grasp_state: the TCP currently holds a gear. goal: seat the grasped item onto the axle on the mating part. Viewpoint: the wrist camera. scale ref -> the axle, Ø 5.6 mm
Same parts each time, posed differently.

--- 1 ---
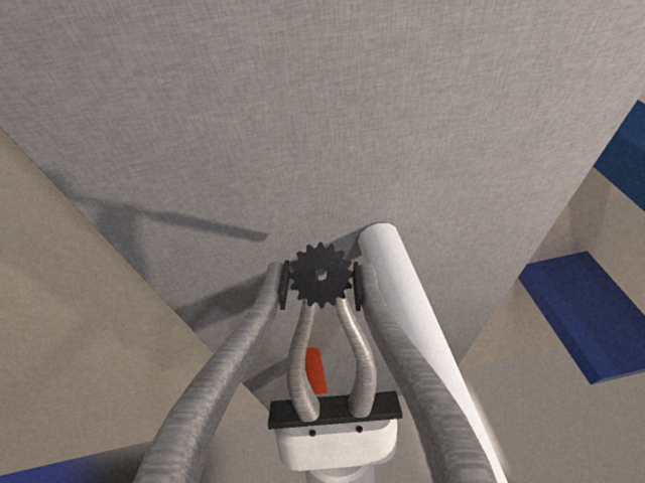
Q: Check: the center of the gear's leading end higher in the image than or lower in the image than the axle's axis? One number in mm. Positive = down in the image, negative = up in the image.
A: 0.4

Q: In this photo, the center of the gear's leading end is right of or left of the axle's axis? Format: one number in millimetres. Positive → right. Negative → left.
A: 0.0

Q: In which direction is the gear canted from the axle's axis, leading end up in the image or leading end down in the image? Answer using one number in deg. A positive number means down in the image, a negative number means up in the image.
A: 0

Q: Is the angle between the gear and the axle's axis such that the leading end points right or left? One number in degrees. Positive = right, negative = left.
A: 0
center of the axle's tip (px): (321, 270)

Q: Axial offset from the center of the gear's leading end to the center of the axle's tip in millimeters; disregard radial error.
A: Hard to tell from nearly end-on: probably 0 to 16 mm. A side view would settle it.

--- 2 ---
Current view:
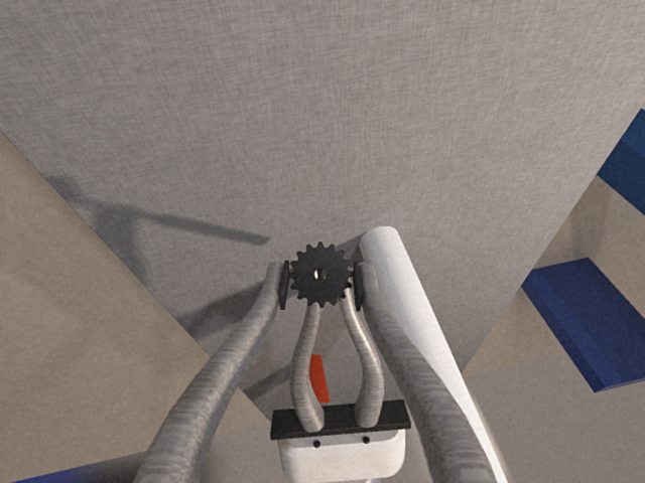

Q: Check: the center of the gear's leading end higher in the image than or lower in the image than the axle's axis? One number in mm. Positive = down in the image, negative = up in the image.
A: 0.7

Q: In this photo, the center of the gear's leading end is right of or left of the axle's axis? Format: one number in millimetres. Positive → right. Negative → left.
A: -3.5

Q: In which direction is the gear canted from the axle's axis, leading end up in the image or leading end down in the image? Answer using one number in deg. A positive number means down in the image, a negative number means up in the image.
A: 1

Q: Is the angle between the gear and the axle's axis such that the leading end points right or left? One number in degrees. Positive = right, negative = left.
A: 0
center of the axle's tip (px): (328, 272)

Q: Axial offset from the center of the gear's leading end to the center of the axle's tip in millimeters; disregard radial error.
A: Hard to tell from nearly end-on: probably 0 to 7 mm. A side view would settle it.

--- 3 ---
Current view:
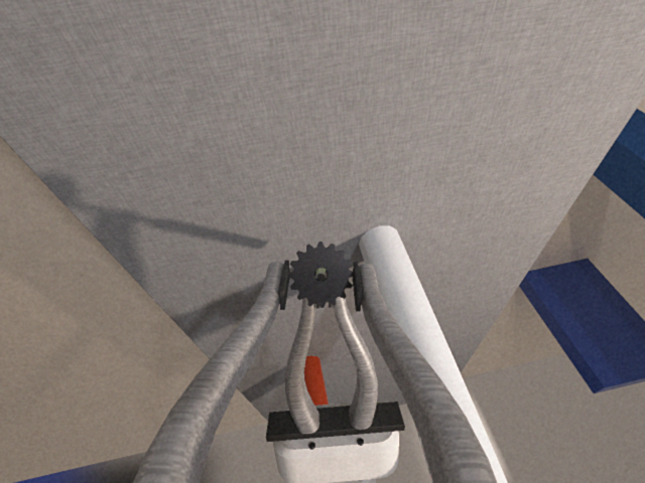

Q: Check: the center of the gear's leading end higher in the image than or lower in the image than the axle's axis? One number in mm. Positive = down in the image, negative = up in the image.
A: -2.7

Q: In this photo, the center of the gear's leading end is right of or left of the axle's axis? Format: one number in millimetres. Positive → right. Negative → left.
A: -0.1

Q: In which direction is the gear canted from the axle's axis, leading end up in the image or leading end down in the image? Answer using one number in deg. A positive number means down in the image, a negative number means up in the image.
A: 1

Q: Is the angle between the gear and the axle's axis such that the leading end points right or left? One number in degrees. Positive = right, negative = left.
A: -2
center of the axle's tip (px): (320, 278)

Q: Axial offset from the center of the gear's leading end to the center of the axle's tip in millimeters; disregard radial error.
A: Hard to tell from nearly end-on: probably 0 to 11 mm. A side view would settle it.

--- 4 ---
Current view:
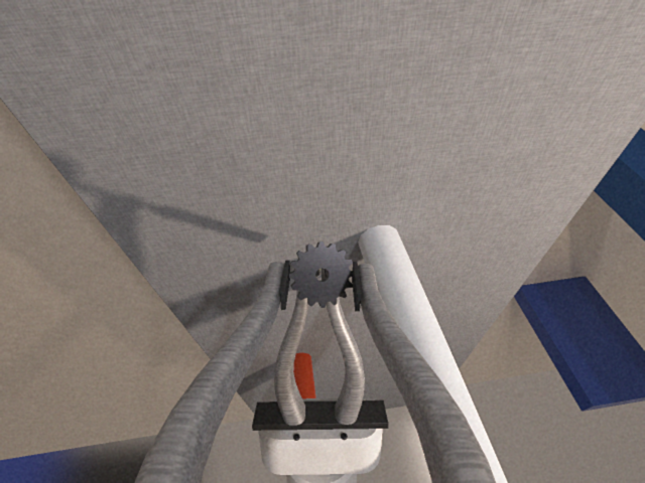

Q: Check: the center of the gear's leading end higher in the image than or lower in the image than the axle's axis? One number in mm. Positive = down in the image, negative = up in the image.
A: -0.2

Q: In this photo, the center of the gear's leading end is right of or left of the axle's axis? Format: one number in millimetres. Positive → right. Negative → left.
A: 2.3

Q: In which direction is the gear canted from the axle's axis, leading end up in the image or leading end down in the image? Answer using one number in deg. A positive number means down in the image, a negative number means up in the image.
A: 1

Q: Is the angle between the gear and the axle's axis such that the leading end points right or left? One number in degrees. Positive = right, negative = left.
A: -8
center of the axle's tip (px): (315, 272)

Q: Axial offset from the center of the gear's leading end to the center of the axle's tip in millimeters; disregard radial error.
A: Hard to tell from nearly end-on: probably 0 to 17 mm. A side view would settle it.
